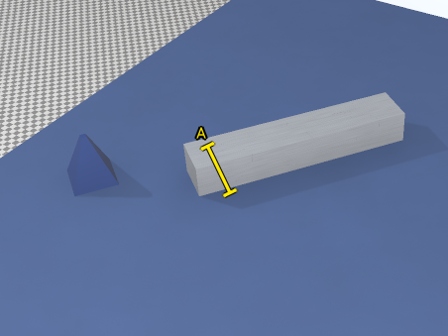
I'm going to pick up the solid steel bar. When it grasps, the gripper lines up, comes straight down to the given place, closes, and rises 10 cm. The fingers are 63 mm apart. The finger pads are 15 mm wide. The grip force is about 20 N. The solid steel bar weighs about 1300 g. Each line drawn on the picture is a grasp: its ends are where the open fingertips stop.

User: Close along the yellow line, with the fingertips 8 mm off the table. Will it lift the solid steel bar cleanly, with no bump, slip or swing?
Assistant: No
